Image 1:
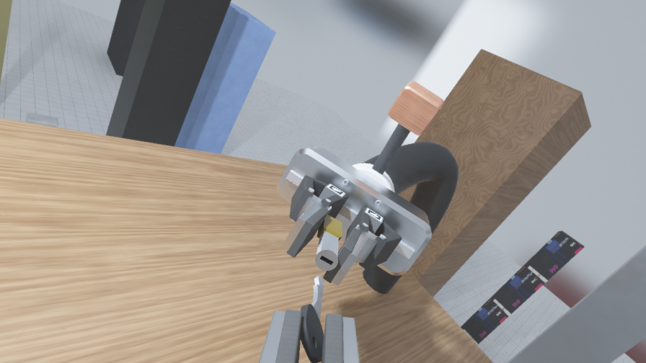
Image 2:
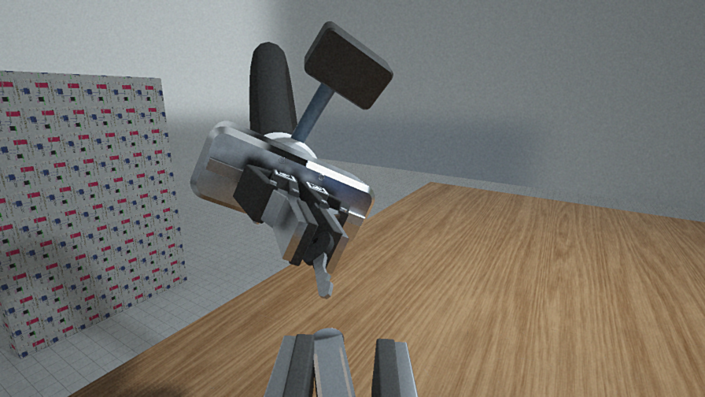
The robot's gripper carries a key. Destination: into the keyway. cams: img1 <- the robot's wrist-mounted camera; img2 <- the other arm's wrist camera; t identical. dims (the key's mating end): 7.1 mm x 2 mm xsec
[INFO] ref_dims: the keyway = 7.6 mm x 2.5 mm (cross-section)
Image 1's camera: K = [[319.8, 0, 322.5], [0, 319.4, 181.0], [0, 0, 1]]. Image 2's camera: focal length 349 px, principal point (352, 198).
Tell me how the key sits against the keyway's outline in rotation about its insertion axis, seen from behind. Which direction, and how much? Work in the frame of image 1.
Clockwise, 39.8 degrees
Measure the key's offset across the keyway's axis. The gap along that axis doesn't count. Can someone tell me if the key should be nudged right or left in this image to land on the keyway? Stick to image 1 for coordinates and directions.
It should be nudged right.
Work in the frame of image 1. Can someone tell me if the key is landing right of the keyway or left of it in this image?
It's landing left of it.
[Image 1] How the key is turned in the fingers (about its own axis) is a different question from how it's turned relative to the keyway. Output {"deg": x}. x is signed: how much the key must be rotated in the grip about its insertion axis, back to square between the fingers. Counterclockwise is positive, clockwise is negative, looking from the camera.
{"deg": -25.1}
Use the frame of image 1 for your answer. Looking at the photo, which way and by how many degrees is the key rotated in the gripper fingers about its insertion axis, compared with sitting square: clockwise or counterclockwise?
counterclockwise, 25.1°
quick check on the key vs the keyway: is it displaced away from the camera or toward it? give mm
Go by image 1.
toward the camera, 2.6 mm
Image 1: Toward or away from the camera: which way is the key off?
Toward the camera
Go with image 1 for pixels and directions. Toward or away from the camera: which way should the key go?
Away from the camera
